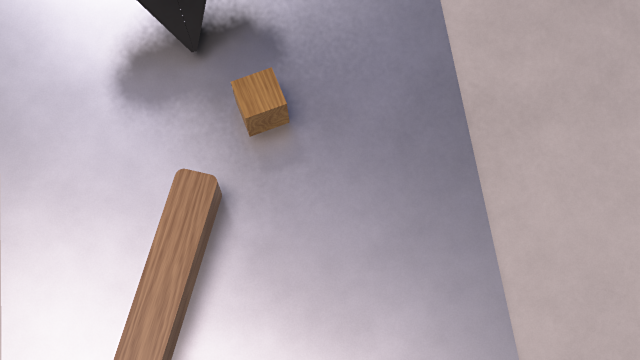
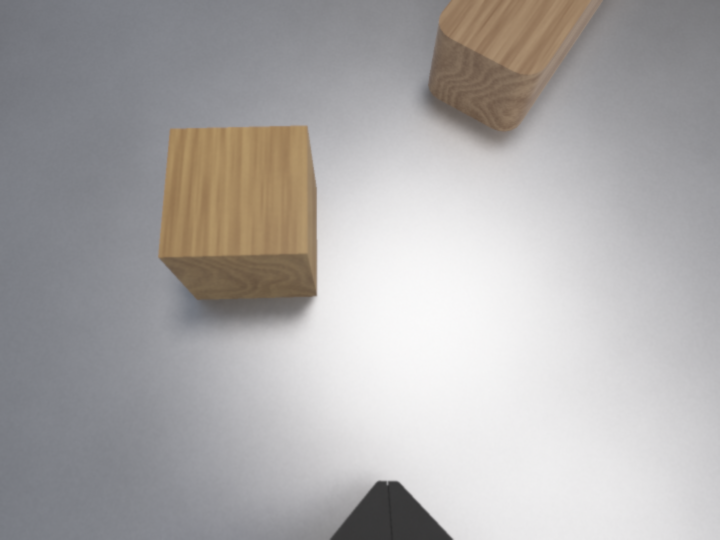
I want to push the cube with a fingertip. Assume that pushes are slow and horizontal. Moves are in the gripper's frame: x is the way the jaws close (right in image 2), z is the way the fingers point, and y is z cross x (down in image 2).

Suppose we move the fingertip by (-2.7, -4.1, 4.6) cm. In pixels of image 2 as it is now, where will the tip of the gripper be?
(273, 215)

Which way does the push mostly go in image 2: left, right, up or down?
up

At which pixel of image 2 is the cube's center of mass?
(248, 218)

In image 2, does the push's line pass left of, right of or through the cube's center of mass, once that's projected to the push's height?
Right of it

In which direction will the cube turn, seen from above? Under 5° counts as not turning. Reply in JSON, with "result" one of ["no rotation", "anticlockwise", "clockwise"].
{"result": "anticlockwise"}
